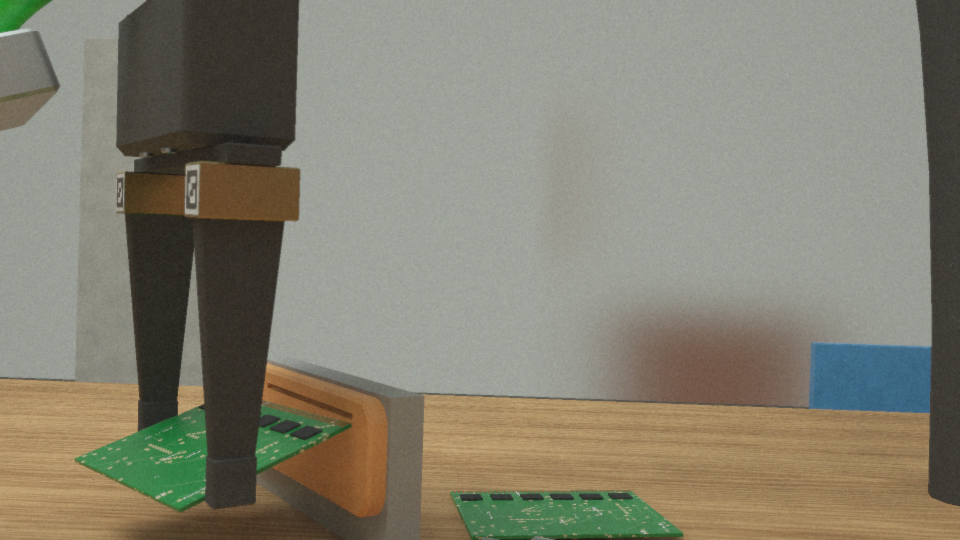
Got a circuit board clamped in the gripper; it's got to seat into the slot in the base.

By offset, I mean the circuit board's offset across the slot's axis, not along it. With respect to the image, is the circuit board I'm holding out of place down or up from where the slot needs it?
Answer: down
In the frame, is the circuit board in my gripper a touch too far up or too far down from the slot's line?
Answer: down
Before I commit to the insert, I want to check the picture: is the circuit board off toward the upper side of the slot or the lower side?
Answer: It's off toward the lower side in the picture.
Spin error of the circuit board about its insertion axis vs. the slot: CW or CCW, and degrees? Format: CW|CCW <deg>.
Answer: CW 2.0
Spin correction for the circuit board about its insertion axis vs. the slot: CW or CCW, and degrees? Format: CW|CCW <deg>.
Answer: CCW 2.0
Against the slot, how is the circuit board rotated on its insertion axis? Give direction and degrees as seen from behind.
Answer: Clockwise 2.0°
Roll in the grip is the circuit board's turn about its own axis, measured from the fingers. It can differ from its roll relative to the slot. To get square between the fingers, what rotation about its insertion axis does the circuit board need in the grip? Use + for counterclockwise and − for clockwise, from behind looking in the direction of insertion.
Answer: 2.0°
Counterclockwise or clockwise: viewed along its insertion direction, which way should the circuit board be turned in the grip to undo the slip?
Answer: It should be turned counterclockwise in the grip.
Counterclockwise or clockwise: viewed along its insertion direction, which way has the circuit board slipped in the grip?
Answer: It has slipped clockwise in the grip.
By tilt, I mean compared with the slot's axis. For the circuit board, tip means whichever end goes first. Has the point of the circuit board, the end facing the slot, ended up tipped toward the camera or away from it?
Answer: Away from it
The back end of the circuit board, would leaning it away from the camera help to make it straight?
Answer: Yes
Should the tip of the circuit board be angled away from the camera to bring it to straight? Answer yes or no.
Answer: no
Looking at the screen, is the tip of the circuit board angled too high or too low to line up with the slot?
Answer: Too high
